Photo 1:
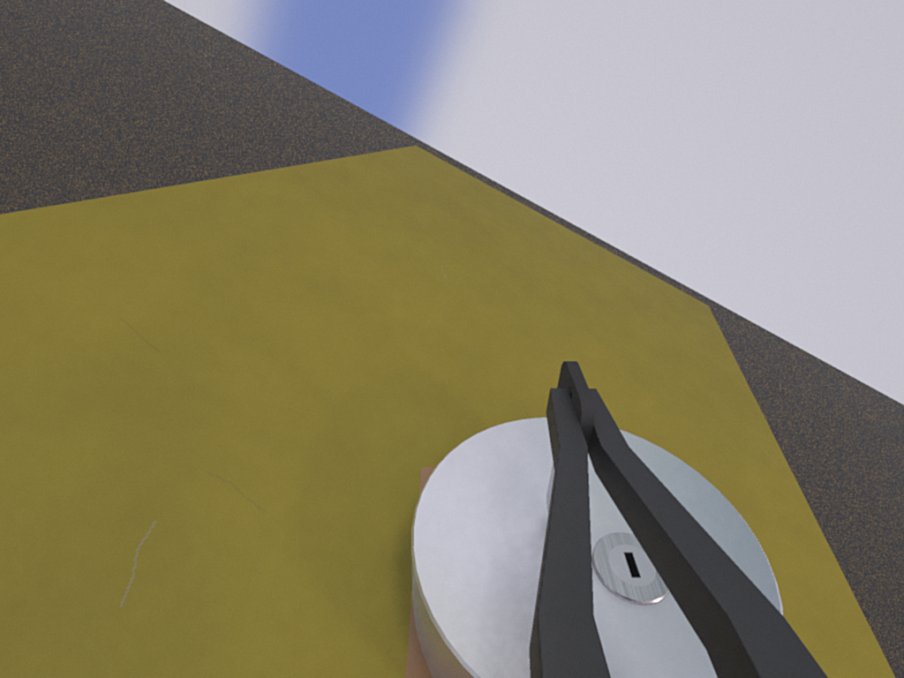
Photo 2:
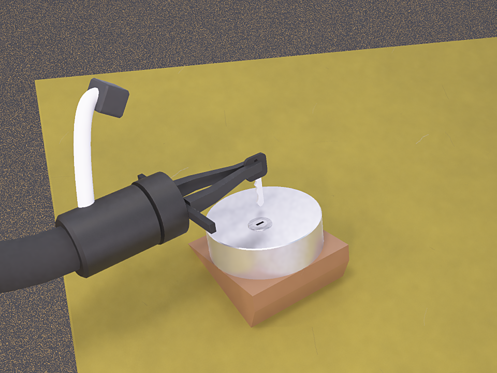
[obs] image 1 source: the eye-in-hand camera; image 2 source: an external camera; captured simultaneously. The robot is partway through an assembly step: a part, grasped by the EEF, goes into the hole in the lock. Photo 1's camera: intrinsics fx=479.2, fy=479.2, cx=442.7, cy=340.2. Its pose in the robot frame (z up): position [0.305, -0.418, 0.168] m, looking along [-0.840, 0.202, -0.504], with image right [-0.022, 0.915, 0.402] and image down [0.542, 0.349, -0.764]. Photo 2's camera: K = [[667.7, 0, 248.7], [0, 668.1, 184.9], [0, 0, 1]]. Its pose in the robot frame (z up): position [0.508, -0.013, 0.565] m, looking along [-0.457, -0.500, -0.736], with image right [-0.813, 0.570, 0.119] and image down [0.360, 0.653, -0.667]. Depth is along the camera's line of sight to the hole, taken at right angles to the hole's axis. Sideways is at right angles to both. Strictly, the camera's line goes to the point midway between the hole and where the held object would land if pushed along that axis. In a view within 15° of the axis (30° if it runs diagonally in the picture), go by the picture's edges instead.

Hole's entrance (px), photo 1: (632, 564)
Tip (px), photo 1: (551, 510)
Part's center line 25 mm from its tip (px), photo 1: (561, 459)
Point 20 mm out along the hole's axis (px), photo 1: (647, 524)
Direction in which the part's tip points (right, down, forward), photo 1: [-0.02, 0.84, 0.54]
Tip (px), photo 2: (260, 205)
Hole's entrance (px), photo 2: (259, 223)
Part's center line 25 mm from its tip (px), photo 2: (257, 184)
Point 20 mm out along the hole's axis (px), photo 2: (257, 205)
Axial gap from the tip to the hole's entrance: 3 mm
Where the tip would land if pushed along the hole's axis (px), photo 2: (260, 208)
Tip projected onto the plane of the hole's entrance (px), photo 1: (549, 515)
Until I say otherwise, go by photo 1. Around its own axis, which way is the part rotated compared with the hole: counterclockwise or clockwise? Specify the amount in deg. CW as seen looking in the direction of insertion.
Counterclockwise, 1°
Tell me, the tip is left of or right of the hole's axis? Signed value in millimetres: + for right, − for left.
-28
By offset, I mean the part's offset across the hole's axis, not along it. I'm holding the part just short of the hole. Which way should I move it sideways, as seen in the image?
Right.
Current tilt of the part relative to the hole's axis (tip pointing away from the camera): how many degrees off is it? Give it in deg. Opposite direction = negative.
0
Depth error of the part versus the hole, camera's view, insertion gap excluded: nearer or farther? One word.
farther
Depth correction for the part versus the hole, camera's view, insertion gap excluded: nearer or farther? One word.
nearer
